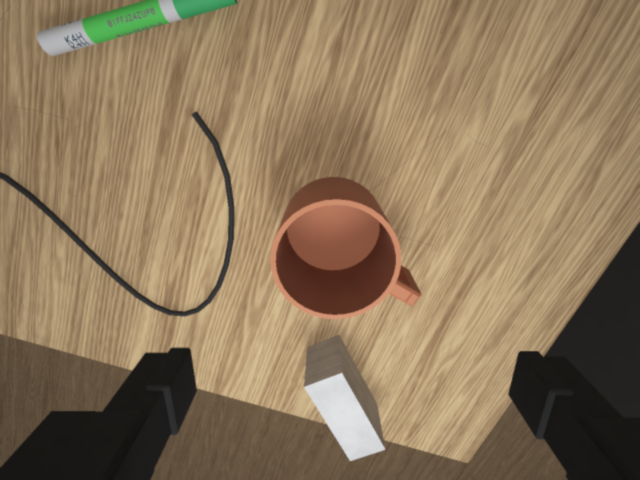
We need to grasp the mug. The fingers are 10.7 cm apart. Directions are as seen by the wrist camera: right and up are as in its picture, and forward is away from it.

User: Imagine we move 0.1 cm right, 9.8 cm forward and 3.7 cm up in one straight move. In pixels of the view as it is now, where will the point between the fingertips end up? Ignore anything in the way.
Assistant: [339, 252]

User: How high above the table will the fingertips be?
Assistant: 9.1 cm

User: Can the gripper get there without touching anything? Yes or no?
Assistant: Yes

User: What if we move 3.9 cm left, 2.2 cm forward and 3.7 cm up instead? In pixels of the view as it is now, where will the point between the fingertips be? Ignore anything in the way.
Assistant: [249, 257]

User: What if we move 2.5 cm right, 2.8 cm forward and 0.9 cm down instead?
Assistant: [406, 367]

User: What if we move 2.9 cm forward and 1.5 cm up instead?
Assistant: [346, 309]

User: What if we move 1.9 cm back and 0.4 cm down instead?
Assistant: [358, 409]

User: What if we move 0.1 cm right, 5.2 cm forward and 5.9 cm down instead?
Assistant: [344, 453]

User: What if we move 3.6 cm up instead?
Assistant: [352, 263]

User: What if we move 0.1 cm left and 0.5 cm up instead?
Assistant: [350, 355]

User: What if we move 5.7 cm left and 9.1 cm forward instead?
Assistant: [242, 314]
